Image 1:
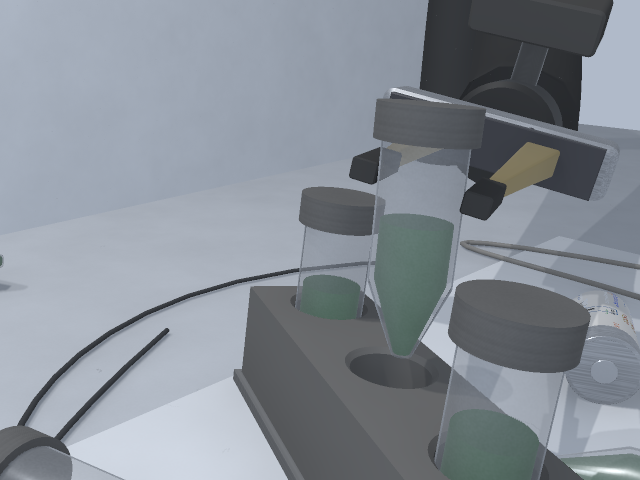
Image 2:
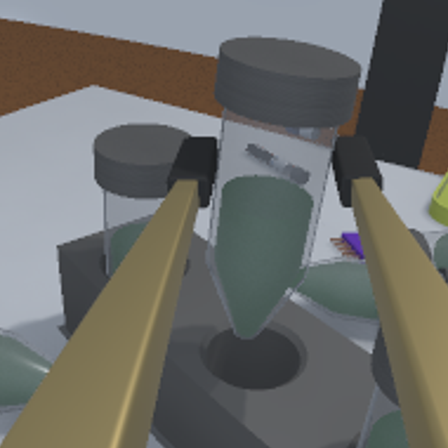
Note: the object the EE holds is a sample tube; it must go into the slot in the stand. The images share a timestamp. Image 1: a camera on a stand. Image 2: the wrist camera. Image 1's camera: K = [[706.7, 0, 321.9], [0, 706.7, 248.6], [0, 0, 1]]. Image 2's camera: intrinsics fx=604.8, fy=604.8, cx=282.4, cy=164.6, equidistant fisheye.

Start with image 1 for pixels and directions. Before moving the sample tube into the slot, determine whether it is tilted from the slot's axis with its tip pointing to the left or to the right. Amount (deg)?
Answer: 3° right
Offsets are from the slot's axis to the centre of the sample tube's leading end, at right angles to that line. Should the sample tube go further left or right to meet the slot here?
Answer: left
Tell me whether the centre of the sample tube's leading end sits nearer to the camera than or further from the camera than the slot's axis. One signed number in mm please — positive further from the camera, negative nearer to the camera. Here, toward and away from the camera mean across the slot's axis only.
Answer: -2.4
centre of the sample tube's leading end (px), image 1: (401, 354)
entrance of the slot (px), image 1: (391, 366)
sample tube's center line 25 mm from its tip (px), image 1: (409, 285)
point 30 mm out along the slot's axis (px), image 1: (405, 286)
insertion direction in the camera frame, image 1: [-0.12, 0.95, 0.27]
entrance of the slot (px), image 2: (253, 351)
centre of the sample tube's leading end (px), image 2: (245, 332)
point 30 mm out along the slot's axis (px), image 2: (262, 272)
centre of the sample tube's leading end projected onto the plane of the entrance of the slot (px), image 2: (244, 346)
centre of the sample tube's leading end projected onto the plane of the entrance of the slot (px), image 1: (398, 370)
